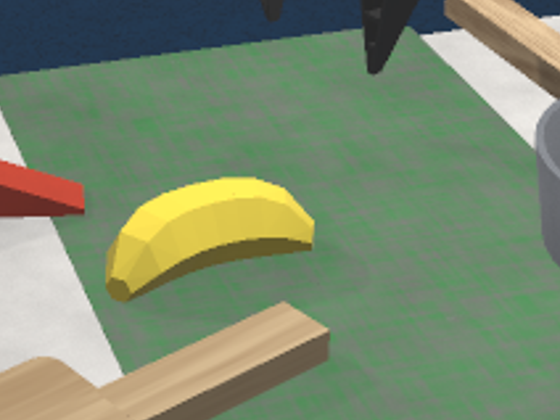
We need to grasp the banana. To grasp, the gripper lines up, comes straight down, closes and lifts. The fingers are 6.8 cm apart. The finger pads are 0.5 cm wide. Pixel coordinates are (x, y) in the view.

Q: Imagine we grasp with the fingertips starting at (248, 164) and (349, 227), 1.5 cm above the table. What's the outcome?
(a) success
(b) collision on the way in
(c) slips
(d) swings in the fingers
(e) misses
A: e
